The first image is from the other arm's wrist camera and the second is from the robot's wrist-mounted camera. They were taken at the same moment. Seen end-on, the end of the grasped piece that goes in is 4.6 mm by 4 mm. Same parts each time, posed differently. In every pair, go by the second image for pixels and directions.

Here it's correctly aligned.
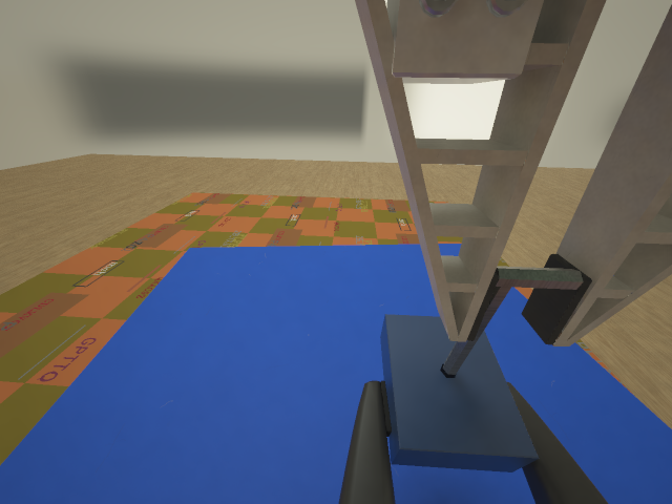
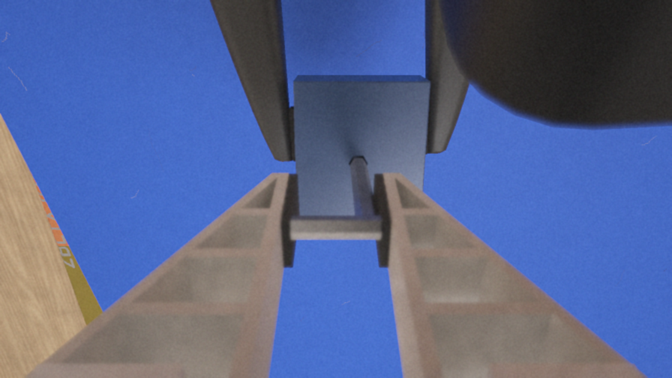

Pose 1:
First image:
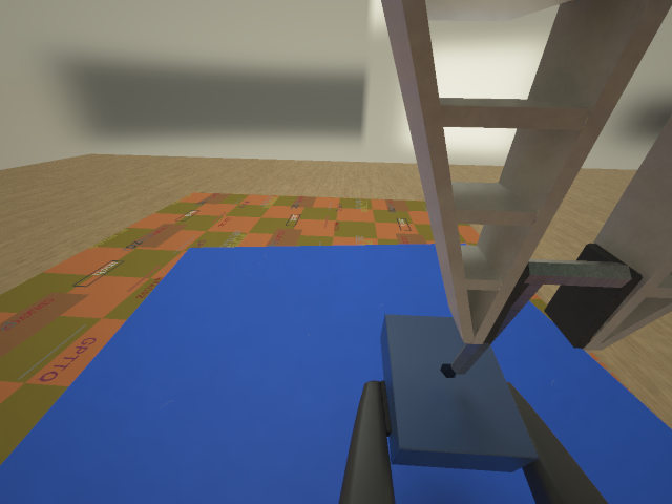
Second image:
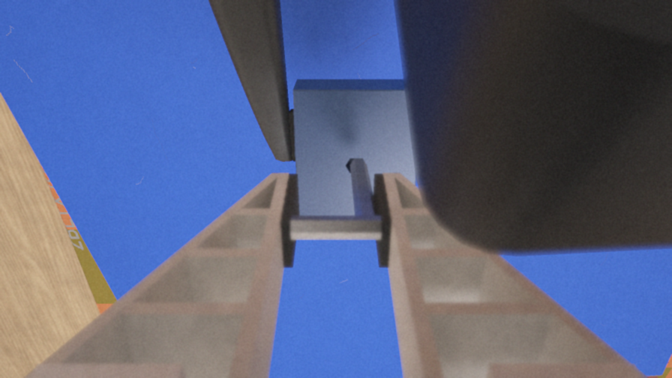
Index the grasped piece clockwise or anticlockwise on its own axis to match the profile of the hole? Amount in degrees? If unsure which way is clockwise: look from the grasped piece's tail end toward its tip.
0 degrees

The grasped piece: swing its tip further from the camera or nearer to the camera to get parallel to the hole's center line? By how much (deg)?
Nearer, 4 degrees

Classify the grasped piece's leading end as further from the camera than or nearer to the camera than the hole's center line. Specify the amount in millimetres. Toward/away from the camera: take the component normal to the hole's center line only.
Nearer, 3.4 mm
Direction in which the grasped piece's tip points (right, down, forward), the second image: [0.00, -0.33, 0.94]

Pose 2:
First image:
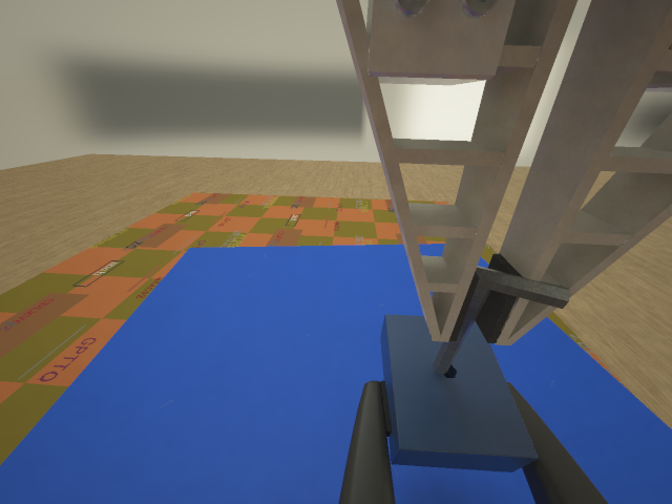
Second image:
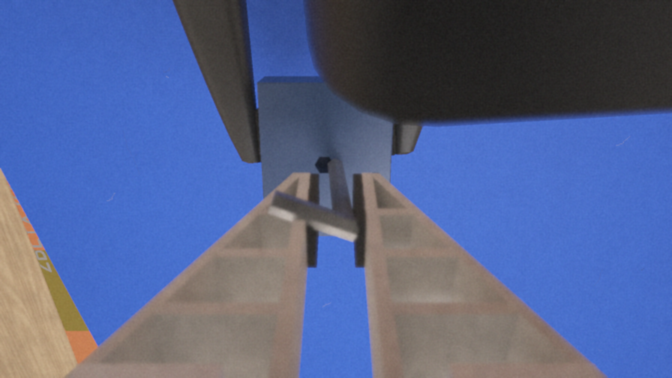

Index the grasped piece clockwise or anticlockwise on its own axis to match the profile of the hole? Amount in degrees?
Anticlockwise, 21 degrees

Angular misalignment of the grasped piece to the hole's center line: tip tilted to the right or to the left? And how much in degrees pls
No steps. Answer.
Left, 2 degrees

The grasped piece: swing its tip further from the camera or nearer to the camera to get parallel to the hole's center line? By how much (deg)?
0 degrees

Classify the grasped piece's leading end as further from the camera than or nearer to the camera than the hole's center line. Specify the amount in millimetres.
Further, 0.1 mm
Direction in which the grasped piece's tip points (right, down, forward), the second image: [-0.04, -0.32, 0.95]

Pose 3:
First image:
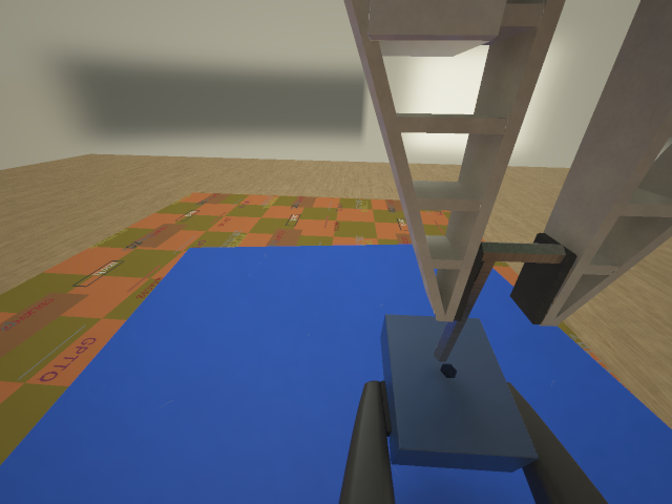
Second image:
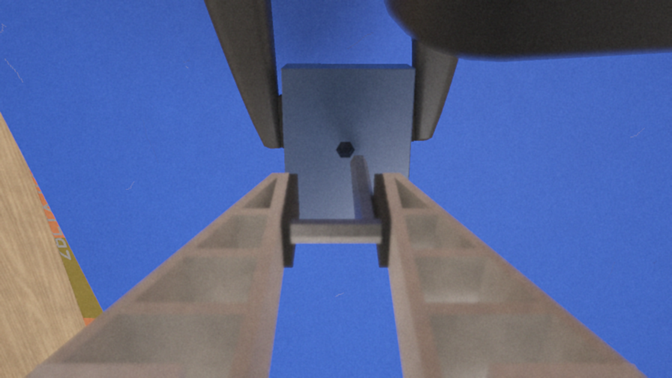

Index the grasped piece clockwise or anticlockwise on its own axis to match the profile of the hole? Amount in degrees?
0 degrees

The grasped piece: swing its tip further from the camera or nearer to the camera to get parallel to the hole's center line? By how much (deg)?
Further, 2 degrees

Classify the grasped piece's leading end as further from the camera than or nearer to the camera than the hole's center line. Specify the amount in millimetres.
Further, 2.4 mm
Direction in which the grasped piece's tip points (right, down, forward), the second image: [0.00, -0.37, 0.93]

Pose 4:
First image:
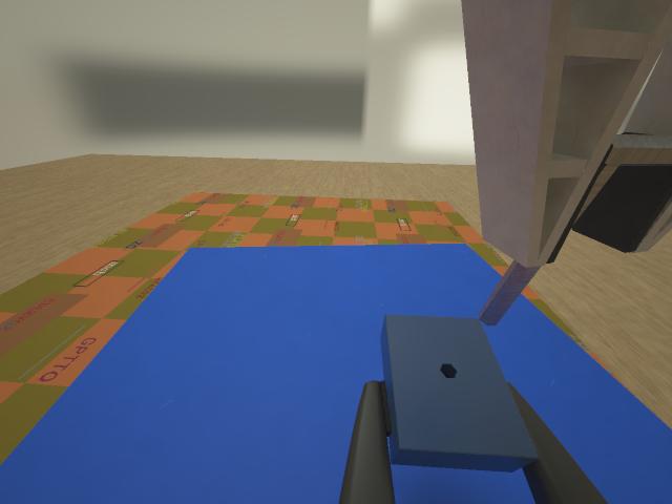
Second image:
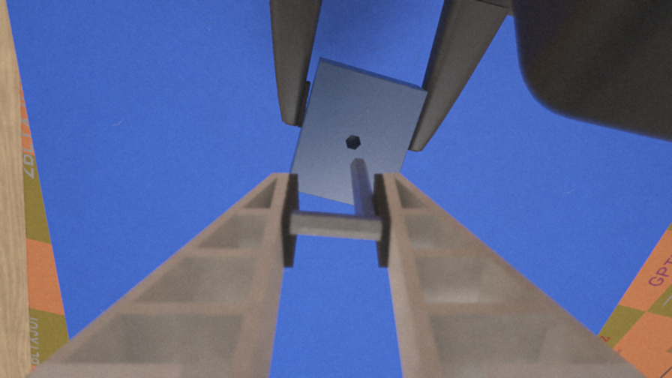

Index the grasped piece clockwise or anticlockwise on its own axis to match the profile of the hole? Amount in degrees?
Clockwise, 11 degrees

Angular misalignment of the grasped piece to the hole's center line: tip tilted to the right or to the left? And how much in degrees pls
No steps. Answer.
Right, 3 degrees

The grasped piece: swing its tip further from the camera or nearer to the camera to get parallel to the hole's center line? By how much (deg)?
Nearer, 2 degrees

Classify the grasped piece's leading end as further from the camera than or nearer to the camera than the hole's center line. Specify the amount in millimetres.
Nearer, 1.3 mm
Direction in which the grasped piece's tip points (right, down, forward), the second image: [0.00, -0.33, 0.94]
